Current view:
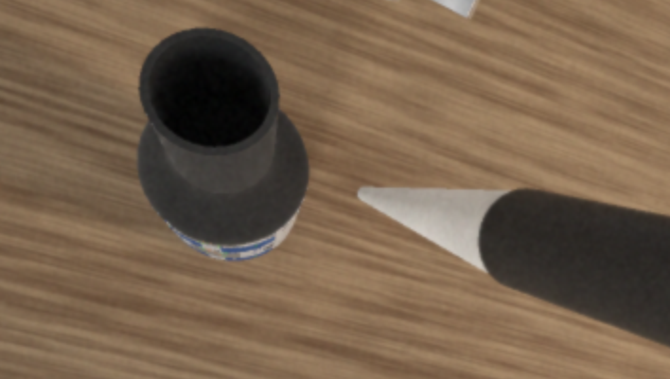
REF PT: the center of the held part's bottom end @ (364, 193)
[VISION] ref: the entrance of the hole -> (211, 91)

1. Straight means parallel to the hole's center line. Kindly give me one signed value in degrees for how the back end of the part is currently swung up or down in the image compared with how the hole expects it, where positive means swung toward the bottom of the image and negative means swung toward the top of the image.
+12°
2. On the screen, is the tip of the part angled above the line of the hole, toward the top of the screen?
Yes
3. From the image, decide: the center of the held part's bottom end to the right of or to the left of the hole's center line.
Right
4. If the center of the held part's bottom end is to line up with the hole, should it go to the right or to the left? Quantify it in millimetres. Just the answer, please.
24 mm left
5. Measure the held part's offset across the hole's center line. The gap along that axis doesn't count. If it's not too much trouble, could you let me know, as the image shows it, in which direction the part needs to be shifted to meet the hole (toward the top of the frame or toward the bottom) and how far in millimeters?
Toward the top of the frame, 17 mm
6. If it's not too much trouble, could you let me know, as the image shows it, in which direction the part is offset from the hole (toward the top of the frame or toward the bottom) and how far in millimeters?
Toward the bottom of the frame, 17 mm
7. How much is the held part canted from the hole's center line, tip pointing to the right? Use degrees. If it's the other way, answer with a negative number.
-15
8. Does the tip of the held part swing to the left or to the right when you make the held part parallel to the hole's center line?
Right
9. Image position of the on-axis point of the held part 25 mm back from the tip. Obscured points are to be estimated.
(424, 210)
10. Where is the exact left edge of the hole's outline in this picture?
(148, 86)
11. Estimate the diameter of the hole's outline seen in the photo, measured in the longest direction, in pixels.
124
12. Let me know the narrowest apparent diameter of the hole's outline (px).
108
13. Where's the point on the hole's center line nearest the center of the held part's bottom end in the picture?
(208, 77)
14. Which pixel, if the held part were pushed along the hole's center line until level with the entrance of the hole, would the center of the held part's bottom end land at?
(358, 200)
